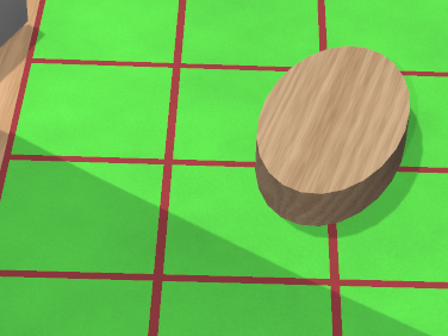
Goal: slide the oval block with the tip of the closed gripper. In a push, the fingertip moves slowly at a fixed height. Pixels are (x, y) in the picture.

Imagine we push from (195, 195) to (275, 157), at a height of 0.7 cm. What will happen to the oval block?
It slides along with almost no turn.
